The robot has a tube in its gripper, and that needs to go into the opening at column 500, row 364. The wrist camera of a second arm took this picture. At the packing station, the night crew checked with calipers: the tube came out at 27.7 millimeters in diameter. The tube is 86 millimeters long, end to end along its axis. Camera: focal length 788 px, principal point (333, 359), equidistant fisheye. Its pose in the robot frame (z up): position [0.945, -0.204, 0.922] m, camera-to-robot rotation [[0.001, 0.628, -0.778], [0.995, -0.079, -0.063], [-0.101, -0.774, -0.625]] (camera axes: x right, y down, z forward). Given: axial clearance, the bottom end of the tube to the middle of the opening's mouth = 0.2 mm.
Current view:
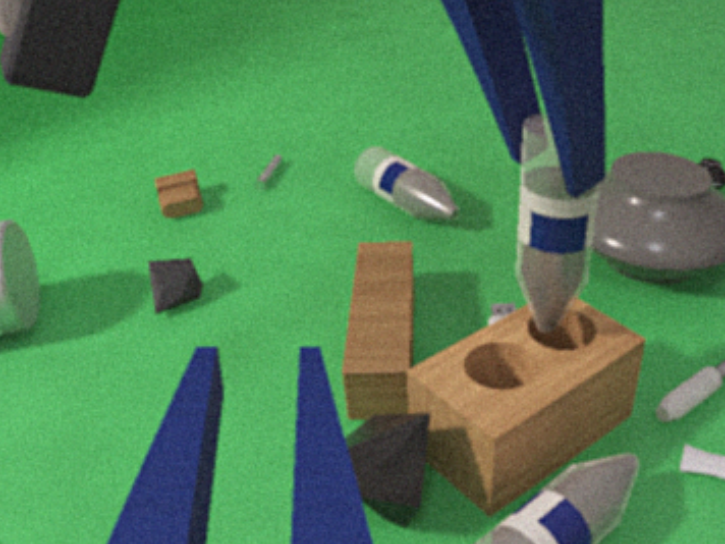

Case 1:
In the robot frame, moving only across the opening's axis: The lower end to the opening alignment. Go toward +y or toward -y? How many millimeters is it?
22.1 mm -y
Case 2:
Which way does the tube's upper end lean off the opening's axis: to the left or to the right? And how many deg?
1 degree right
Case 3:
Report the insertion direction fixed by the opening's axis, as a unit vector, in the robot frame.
[0.00, 0.00, -1.00]
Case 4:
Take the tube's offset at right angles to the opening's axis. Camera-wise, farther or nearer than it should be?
Farther
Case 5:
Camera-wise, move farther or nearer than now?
Nearer
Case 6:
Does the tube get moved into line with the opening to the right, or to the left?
left
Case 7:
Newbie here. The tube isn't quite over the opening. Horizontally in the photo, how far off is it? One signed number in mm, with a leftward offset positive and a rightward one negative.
-16.9 mm
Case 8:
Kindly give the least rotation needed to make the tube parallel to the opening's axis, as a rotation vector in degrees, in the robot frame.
[1, 0, 0]
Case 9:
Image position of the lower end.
(546, 328)
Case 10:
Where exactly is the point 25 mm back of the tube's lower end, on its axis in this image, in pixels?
(551, 275)
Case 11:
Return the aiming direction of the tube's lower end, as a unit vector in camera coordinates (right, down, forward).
[0.08, 0.78, 0.62]
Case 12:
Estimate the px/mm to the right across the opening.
2.6
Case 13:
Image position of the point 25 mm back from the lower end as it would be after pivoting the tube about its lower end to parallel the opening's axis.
(550, 275)
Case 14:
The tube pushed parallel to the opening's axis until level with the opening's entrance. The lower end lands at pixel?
(546, 328)
